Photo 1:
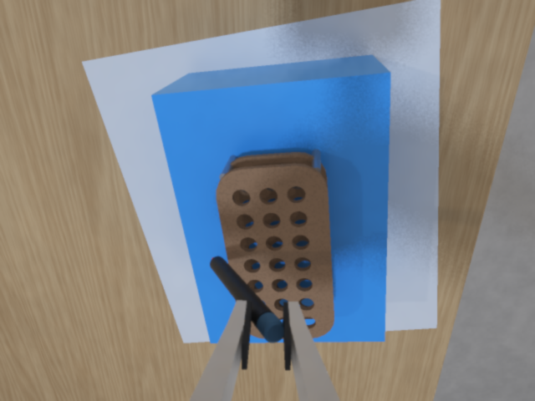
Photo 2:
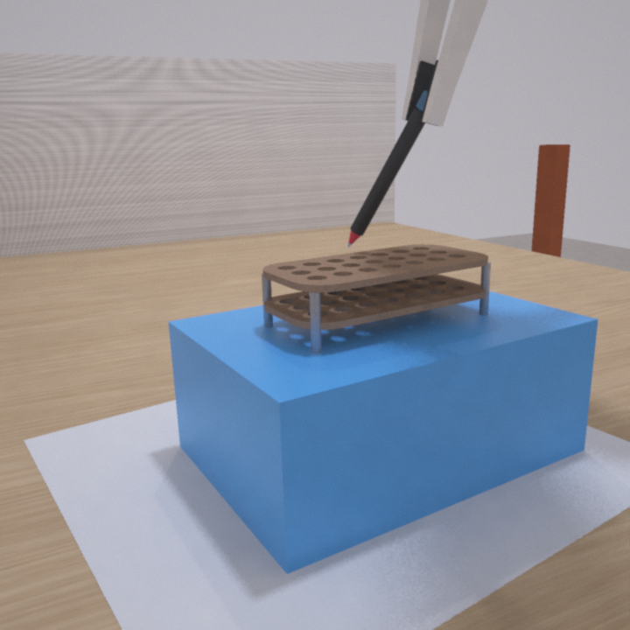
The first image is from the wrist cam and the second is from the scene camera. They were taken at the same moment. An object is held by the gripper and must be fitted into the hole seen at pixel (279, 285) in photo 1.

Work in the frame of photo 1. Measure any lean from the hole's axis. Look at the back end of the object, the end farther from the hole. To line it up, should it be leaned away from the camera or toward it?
Away
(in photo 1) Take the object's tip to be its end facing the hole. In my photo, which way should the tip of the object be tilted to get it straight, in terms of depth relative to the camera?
Toward the camera
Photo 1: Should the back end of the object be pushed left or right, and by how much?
Left, 23°
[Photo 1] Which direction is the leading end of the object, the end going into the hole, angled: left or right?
left
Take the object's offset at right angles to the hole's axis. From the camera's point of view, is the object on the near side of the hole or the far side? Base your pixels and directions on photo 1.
The near side.
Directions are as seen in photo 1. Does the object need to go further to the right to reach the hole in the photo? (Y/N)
Y
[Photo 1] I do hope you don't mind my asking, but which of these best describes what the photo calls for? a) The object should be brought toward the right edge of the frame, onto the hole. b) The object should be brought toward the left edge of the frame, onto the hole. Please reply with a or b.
a
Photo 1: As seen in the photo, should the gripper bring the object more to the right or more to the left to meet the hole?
It should bring it more to the right.
